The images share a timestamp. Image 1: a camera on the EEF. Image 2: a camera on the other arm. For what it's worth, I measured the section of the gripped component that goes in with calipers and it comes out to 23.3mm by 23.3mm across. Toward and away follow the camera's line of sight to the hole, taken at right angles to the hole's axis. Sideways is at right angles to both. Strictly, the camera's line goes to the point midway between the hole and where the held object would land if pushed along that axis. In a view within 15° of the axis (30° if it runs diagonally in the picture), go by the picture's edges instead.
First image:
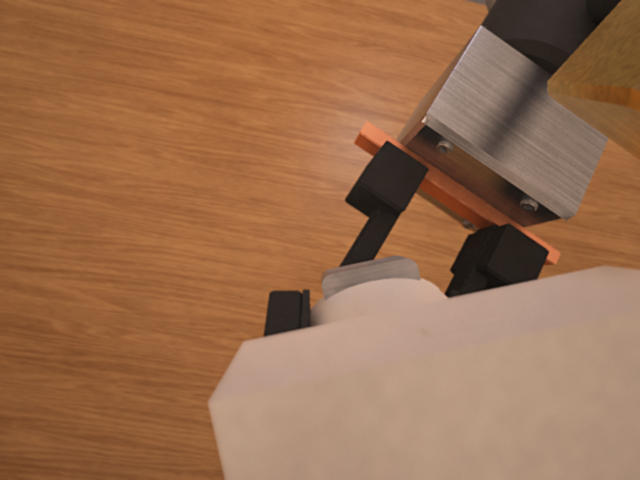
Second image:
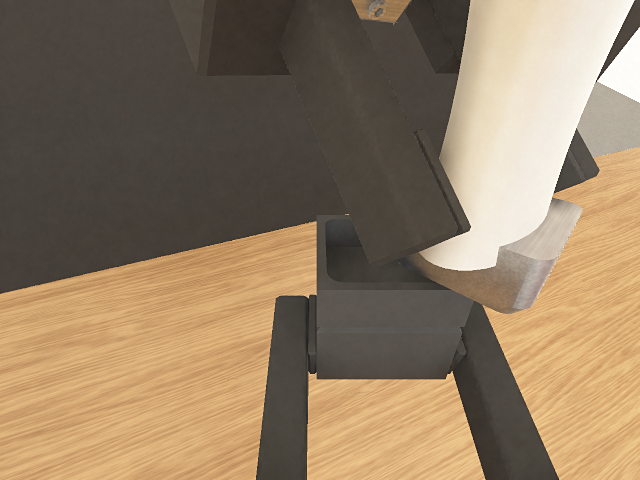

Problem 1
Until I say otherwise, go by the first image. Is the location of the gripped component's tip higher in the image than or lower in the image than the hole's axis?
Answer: higher

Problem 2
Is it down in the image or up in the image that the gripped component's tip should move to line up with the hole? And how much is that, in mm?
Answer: 14.5 mm down

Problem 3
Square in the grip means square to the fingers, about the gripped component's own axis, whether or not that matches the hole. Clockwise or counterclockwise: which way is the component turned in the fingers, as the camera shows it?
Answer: counterclockwise

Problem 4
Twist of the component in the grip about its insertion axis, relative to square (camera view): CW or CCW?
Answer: CCW
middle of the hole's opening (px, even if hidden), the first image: x=394, y=352
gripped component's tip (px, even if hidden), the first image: x=368, y=302
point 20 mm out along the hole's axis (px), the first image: x=419, y=389
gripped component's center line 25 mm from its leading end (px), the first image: x=393, y=334
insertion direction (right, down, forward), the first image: [-0.02, -0.03, 1.00]
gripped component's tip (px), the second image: x=469, y=260
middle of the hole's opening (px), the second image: x=382, y=245
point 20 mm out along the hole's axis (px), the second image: x=395, y=150
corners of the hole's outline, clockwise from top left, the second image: x=324, y=218, x=422, y=218, x=461, y=282, x=327, y=282
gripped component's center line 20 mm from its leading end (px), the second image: x=503, y=152
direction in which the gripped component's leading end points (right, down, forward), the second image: [0.00, 0.85, 0.52]
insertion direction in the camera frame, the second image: [0.00, 0.85, 0.52]
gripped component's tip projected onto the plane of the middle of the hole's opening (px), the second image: x=466, y=268
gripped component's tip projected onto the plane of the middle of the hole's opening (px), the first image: x=367, y=301
